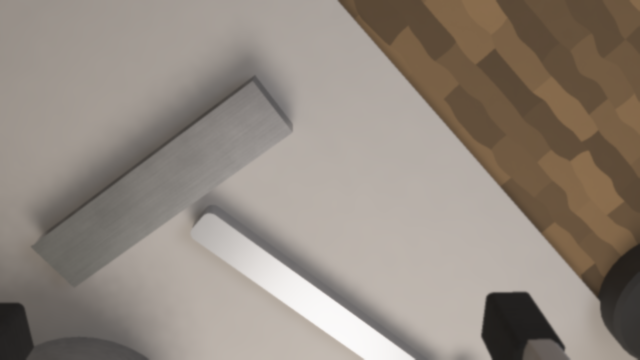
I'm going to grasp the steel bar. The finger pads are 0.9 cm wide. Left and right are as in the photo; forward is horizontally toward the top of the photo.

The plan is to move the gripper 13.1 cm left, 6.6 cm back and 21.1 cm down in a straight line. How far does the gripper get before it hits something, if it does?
About 23.8 cm
